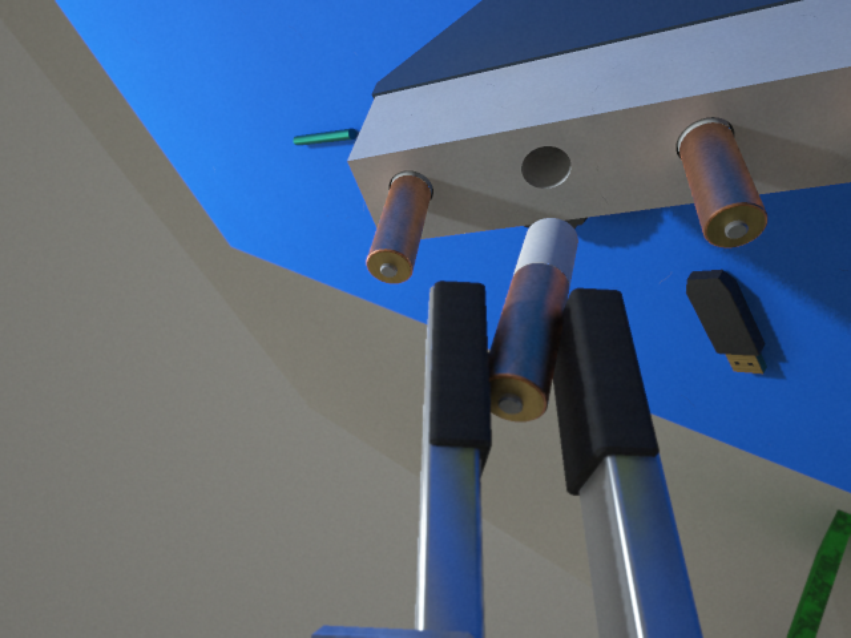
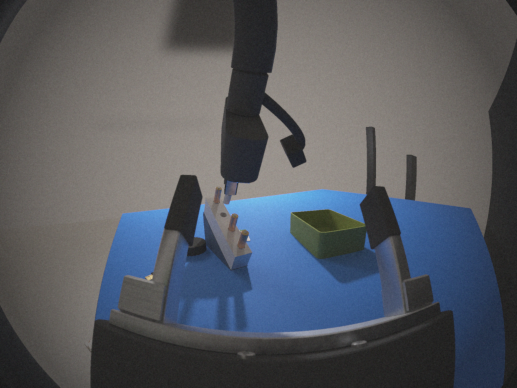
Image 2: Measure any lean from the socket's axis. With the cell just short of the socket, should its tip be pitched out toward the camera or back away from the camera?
Back away from the camera

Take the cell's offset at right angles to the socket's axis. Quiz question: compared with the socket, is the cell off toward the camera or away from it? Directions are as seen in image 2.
Toward it

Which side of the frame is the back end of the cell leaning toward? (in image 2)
Right

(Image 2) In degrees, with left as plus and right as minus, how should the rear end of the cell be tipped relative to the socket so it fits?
+4°

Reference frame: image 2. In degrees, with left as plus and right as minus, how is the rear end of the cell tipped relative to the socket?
-4°
